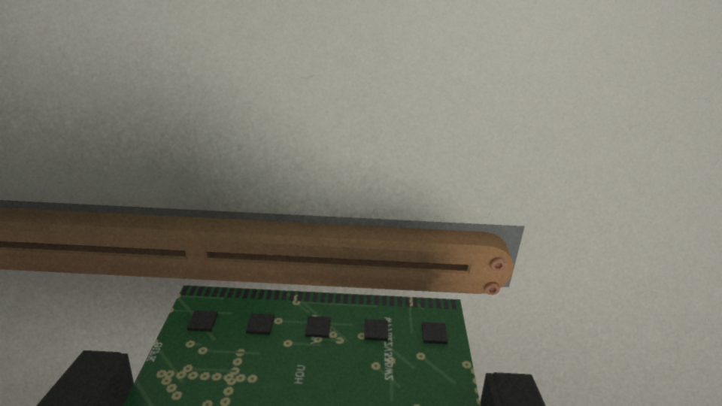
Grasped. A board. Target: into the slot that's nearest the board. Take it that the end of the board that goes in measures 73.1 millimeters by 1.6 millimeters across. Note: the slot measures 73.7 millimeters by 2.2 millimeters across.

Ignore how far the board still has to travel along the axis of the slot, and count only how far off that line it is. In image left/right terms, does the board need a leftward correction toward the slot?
No
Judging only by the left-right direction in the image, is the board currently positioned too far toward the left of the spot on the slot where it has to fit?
Yes
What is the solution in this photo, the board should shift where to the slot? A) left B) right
B
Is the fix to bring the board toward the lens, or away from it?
Toward the lens, 2.4 mm.
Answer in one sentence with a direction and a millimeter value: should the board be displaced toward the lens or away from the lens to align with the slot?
It should be displaced 2.4 mm toward the lens.
